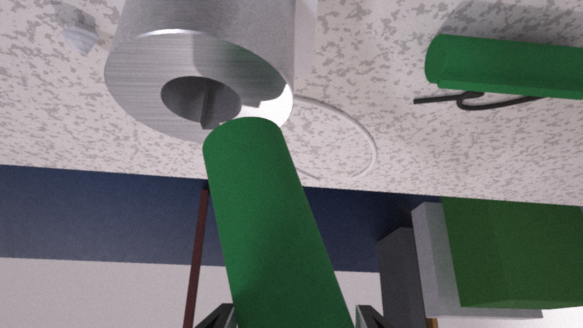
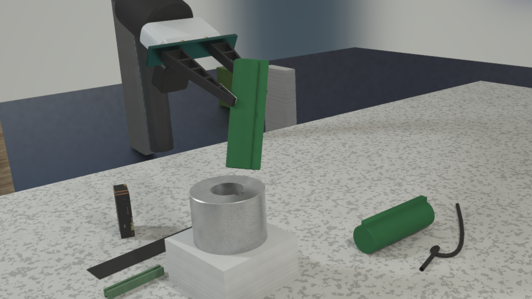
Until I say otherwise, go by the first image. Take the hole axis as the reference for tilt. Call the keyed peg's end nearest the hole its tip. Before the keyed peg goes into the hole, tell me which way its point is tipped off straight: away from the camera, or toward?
Away
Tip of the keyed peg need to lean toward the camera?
Yes
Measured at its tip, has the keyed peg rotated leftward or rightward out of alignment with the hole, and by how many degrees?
Leftward, 15°
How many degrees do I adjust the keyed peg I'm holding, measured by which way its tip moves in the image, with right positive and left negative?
15°
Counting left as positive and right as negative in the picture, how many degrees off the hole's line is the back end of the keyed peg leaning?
-15°
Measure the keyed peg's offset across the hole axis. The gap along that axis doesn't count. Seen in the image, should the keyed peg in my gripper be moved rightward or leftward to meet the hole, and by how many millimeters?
Leftward, 19.8 mm
